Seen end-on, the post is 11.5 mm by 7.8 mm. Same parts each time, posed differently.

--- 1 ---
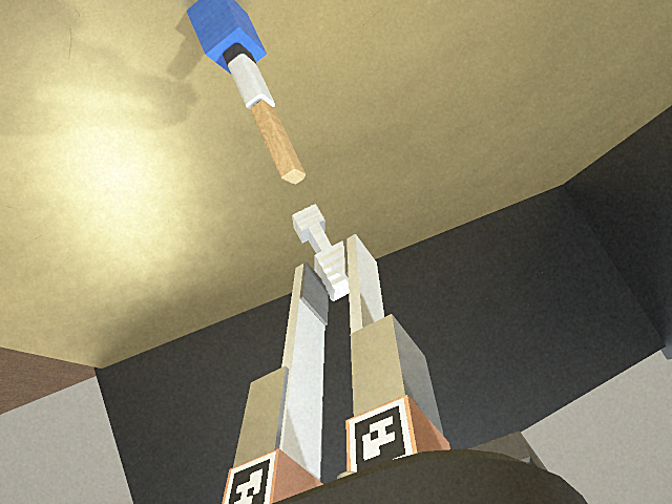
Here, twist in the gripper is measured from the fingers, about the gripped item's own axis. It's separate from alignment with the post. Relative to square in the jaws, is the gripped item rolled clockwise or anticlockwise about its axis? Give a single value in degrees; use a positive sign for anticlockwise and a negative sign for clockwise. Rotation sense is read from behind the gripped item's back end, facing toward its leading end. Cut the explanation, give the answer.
-28
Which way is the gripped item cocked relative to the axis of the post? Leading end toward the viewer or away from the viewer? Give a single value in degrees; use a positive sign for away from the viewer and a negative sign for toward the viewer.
+2
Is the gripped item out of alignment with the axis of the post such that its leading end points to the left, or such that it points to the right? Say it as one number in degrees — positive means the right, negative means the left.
-5
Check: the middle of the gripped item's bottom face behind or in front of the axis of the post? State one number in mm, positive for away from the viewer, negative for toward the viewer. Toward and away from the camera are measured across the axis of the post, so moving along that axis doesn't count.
+11.4
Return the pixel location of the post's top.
[295, 179]
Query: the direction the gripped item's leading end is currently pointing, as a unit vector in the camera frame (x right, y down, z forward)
[-0.49, -0.83, 0.26]

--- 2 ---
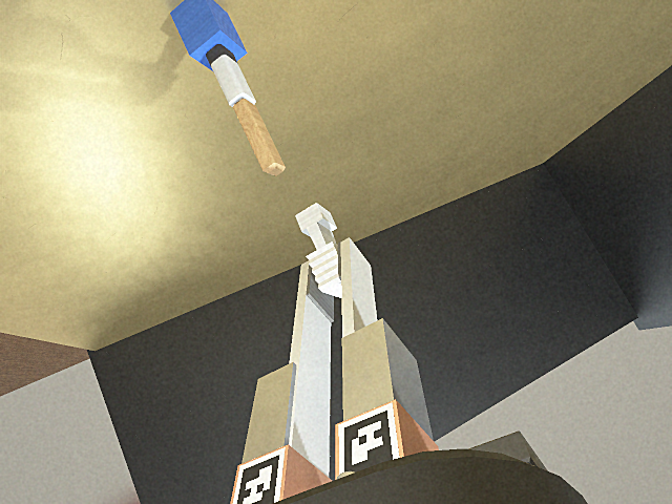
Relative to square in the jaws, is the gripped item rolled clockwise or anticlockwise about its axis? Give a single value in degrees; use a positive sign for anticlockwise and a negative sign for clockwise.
-3
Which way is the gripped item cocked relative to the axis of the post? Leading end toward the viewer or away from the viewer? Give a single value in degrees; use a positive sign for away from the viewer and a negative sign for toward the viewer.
+11
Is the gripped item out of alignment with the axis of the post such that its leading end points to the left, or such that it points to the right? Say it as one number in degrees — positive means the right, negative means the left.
+3
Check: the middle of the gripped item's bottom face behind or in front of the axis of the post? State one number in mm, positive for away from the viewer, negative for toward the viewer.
-3.1
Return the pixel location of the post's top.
[275, 172]
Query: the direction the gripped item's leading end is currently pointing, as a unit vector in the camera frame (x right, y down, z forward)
[-0.37, -0.85, 0.37]

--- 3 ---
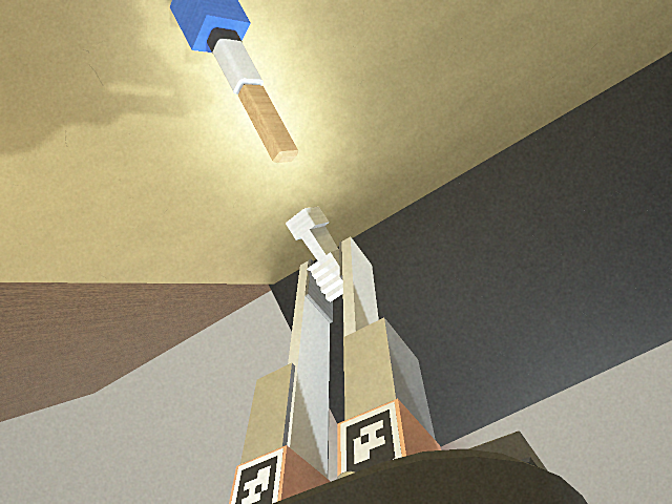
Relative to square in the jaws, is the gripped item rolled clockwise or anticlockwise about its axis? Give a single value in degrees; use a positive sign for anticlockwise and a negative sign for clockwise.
+6
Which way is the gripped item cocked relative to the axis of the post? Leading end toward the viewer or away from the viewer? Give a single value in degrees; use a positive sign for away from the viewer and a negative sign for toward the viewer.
-6
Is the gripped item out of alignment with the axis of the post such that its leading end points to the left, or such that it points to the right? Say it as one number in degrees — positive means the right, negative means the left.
-5
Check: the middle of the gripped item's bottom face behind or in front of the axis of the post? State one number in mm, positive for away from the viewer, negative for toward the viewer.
+3.1
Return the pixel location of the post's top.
[287, 159]
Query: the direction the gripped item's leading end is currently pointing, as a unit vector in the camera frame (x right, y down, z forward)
[-0.54, -0.84, 0.09]

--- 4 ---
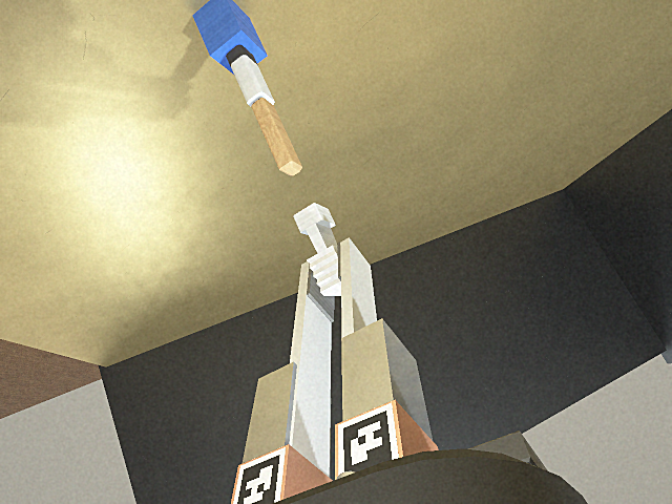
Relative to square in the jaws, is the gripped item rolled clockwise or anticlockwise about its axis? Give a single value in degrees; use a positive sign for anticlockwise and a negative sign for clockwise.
0
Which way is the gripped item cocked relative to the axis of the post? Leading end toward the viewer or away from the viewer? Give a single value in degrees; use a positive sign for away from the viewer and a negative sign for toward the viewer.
0
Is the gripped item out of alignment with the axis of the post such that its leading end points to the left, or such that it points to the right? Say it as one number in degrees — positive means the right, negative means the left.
0
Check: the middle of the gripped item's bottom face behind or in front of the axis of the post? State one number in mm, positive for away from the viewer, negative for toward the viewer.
0.0
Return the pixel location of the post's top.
[292, 171]
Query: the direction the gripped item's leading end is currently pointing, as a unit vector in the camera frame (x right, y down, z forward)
[-0.40, -0.88, 0.26]

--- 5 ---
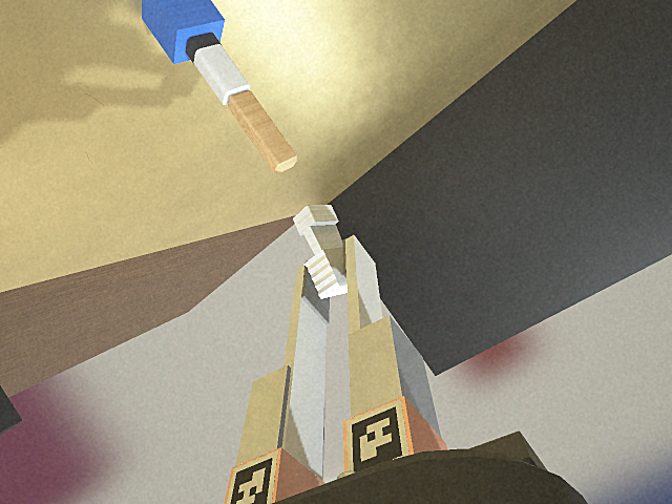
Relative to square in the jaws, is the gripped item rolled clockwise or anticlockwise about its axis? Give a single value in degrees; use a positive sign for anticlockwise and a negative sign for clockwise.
+21
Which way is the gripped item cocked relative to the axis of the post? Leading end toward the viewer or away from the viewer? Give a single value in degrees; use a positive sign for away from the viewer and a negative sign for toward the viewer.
+12
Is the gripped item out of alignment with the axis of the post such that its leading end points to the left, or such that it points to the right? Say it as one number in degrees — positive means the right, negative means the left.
+10
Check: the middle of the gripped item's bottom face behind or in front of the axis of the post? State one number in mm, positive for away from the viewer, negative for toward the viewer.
+3.7
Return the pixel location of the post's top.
[287, 167]
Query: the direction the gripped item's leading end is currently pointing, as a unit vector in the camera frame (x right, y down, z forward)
[-0.40, -0.88, 0.26]
